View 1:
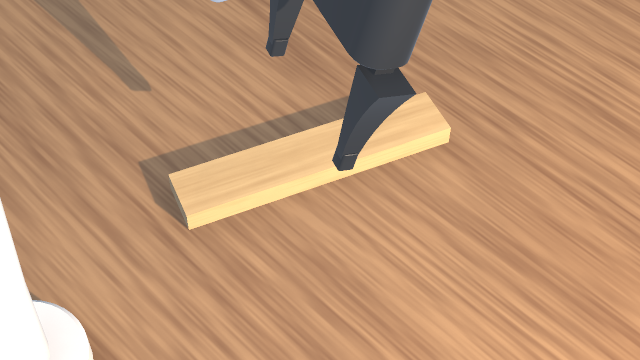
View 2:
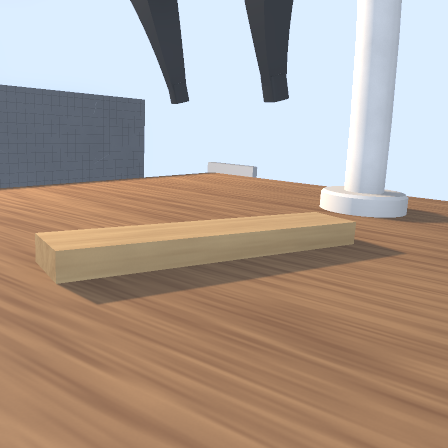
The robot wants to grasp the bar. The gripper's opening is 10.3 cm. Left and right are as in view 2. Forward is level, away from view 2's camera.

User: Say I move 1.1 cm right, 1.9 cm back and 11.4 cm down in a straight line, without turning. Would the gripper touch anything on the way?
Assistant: Yes
